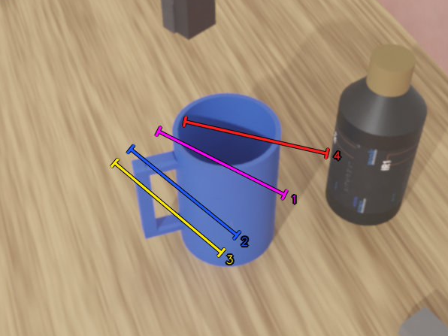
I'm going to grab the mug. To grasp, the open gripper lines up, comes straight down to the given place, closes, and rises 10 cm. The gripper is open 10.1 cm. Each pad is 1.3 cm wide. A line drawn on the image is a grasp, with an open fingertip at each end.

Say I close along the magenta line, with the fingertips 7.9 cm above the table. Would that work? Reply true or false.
true
